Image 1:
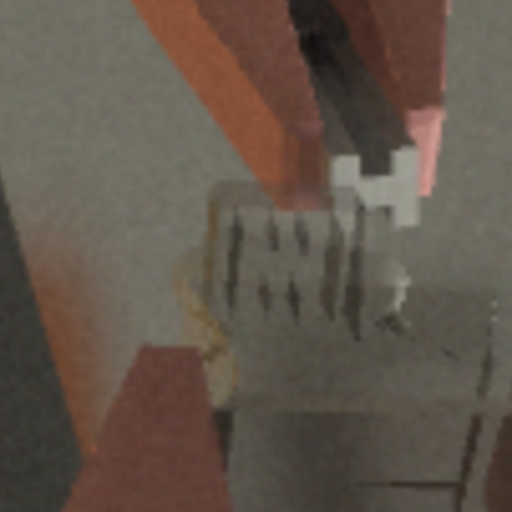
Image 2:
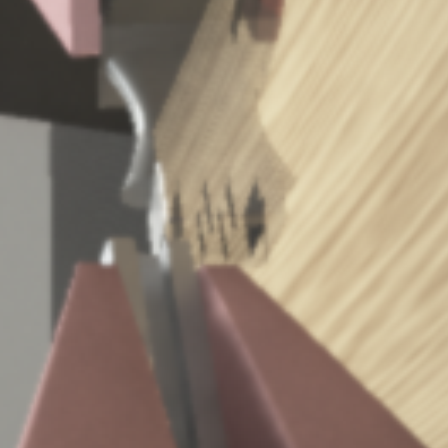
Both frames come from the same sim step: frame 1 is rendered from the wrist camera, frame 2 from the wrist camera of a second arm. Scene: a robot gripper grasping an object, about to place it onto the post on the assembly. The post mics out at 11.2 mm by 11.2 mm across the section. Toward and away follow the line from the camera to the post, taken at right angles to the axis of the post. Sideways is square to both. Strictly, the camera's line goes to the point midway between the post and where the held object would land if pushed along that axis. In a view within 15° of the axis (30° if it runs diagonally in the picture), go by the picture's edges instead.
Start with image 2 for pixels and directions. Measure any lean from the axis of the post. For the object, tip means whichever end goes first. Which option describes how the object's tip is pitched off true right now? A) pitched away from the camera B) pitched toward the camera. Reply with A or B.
A

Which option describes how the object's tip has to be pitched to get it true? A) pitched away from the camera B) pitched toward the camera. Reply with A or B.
B

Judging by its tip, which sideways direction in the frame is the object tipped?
Left

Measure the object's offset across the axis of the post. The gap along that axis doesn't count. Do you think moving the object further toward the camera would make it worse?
No

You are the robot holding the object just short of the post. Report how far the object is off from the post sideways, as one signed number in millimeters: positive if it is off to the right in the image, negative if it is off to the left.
+12 mm
